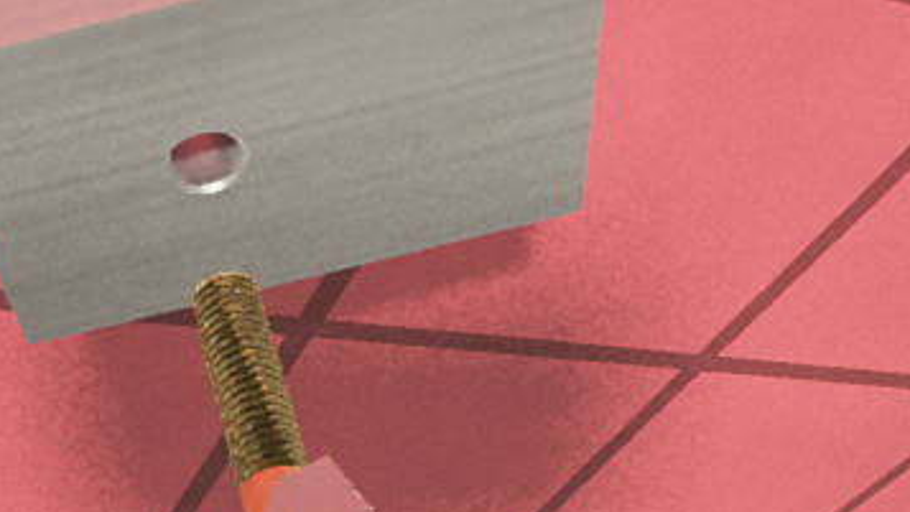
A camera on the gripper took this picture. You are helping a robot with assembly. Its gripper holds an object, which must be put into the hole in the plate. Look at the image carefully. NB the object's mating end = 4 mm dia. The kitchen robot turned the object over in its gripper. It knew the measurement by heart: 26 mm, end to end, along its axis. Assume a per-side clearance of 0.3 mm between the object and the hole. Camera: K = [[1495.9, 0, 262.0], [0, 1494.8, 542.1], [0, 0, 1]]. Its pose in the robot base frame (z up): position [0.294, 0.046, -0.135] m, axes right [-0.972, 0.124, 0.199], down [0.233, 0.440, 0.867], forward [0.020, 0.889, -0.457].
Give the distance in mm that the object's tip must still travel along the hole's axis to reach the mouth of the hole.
11 mm
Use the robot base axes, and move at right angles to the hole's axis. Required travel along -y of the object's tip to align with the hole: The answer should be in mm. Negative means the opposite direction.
-1
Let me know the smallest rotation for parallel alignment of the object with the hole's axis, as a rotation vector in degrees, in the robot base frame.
[-2, 1, 0]
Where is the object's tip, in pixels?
(224, 293)
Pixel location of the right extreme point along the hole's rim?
(243, 154)
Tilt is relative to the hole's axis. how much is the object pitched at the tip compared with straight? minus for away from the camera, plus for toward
-2°
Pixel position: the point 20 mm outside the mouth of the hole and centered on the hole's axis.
(272, 436)
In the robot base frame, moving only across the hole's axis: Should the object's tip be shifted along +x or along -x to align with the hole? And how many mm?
1 mm -x
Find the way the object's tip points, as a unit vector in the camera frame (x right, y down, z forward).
[-0.22, -0.84, 0.49]
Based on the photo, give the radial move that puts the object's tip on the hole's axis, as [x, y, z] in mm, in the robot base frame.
[-0.8, 1.0, 0.0]
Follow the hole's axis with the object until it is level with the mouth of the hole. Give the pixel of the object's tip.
(191, 155)
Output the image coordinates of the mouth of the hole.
(206, 163)
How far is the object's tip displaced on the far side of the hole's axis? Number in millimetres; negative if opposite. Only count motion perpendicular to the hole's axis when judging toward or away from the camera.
-1
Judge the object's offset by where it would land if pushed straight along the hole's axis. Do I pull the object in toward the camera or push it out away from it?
Push it out away from the camera, 1 mm.
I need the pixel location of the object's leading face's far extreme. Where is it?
(229, 314)
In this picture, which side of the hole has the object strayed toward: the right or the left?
It has strayed toward the left.
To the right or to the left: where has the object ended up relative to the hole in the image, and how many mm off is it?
To the left, 1 mm
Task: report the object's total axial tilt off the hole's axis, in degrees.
2
